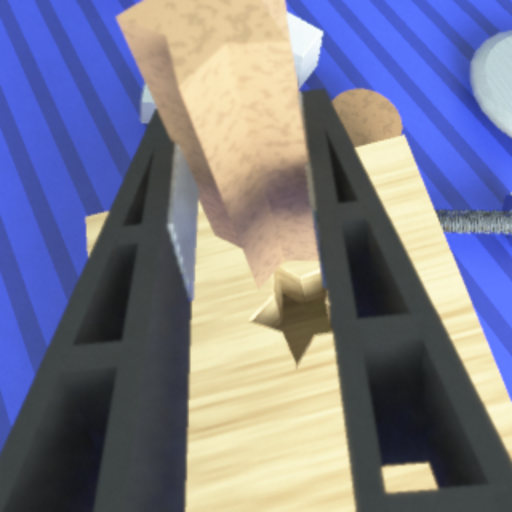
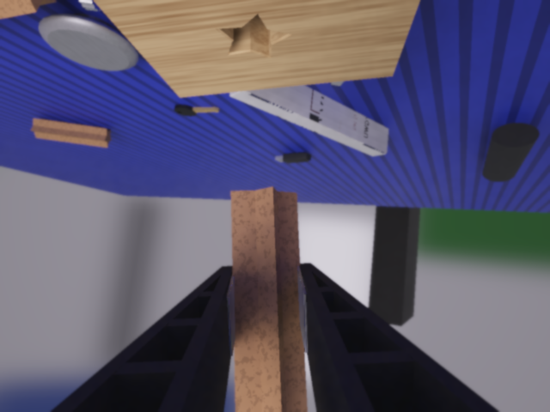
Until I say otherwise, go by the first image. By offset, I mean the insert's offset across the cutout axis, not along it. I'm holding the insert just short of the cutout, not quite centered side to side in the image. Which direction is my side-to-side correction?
Rightward.

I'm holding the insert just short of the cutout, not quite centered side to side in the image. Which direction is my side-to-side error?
Leftward.

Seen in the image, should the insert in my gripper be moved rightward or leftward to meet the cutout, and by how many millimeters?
Rightward, 1.2 mm

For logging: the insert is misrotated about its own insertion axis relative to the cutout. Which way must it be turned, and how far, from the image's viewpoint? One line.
counterclockwise 8 degrees

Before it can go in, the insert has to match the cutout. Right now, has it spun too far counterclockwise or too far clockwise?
clockwise

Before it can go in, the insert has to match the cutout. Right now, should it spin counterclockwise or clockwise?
counterclockwise
